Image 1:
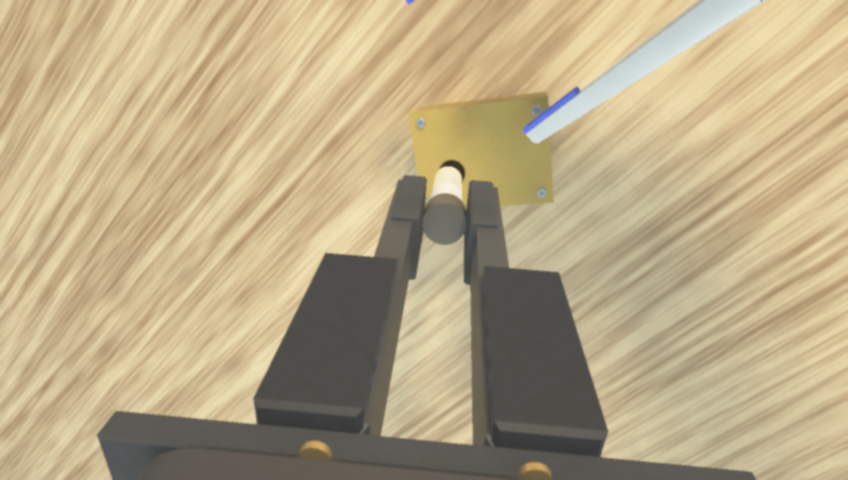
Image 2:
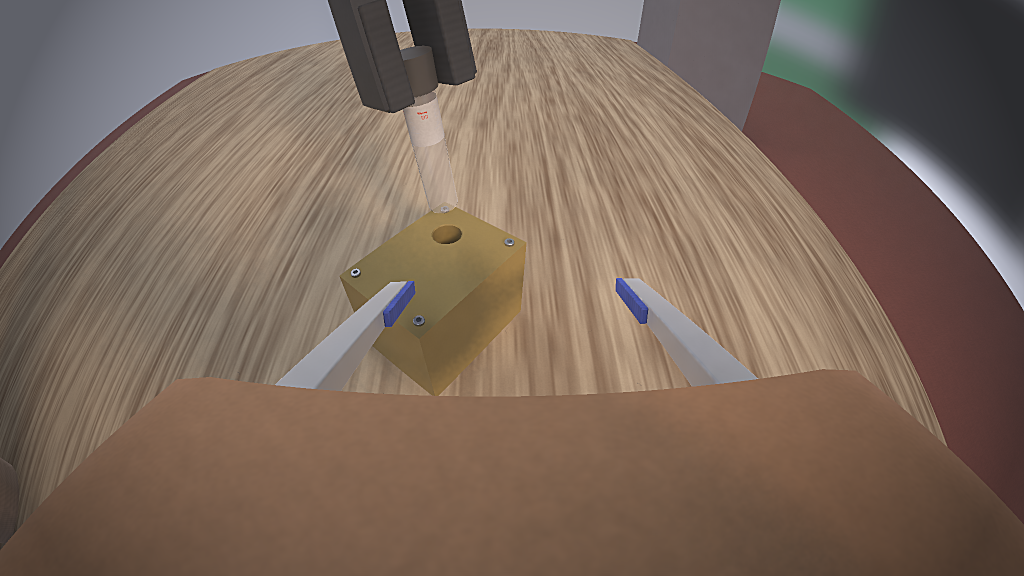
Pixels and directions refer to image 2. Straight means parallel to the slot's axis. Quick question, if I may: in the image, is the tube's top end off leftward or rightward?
It is off 7° leftward.
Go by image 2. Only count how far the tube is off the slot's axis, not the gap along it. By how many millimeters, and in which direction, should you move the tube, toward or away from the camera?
0.8 mm away from the camera
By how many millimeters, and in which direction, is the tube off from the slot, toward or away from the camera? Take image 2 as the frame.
0.8 mm toward the camera
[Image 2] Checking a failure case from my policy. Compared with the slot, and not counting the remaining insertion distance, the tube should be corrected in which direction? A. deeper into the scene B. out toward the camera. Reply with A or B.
A
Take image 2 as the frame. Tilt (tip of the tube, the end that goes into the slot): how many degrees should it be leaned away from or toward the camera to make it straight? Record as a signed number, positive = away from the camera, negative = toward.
-3°
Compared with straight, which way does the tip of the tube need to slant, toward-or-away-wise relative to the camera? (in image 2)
Toward the camera
